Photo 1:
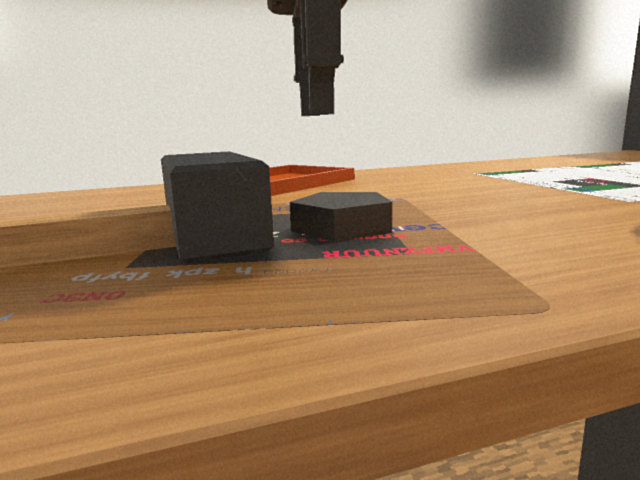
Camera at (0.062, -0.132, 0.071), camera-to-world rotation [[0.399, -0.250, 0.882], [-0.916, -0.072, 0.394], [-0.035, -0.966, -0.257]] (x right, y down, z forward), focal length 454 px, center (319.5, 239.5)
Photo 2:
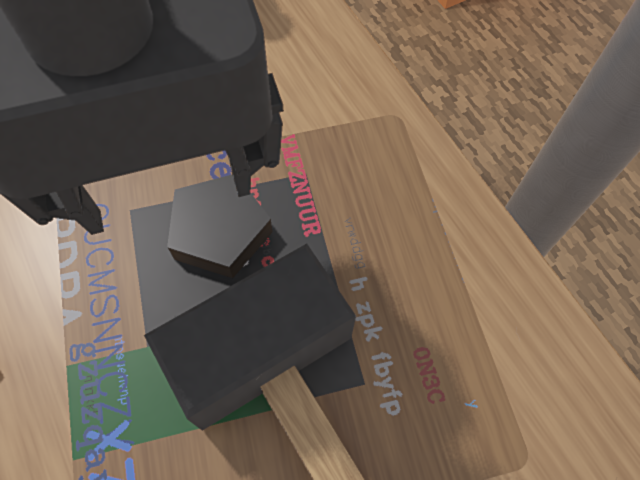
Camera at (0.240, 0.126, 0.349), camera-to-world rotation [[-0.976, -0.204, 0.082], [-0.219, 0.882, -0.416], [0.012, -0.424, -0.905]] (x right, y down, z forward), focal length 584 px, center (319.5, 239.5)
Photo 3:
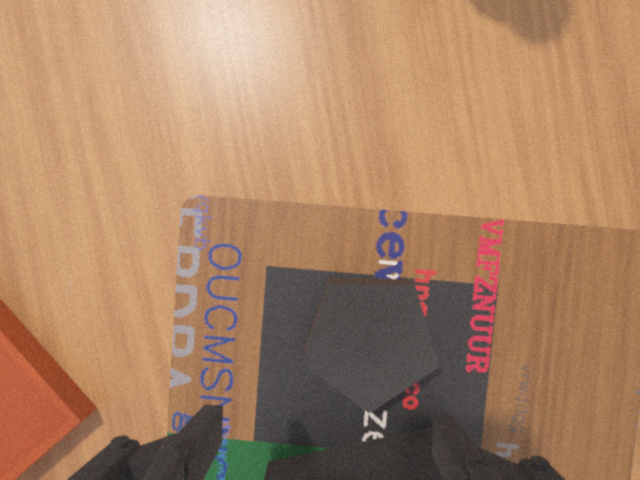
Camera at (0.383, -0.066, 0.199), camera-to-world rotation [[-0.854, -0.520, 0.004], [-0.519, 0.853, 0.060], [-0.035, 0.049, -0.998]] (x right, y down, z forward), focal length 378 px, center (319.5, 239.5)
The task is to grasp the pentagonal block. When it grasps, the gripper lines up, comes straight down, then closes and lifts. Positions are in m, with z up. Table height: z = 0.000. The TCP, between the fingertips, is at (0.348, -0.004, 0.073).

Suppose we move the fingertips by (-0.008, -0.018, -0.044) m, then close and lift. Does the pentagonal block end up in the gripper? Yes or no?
No

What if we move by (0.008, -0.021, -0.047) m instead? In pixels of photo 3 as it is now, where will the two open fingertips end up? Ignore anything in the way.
(259, 324) and (414, 331)

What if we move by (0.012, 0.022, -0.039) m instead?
(200, 406) and (360, 413)

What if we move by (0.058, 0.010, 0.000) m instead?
(65, 359) and (271, 368)

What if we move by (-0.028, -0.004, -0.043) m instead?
(306, 398) and (465, 405)

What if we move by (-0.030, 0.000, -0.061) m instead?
(307, 390) and (451, 396)

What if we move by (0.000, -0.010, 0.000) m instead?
(238, 400) and (450, 409)
